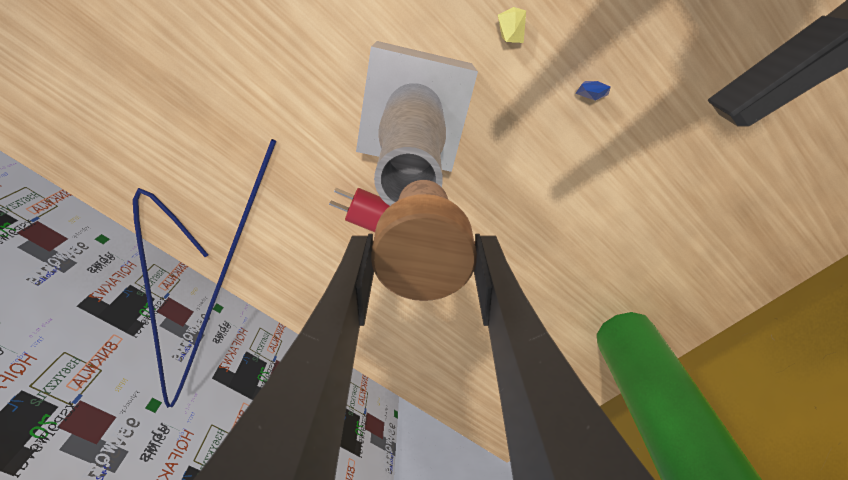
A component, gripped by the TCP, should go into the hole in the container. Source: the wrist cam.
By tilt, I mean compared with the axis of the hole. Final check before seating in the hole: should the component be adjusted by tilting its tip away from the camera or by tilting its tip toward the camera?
It should be adjusted by tilting its tip 2° away from the camera.
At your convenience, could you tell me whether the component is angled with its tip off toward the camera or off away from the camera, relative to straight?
Toward
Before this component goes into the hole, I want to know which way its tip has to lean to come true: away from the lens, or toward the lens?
Away from the lens
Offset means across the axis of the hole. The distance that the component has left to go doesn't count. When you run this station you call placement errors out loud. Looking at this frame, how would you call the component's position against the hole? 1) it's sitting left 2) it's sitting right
2
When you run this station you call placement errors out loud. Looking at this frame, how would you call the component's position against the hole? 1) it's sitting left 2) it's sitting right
2
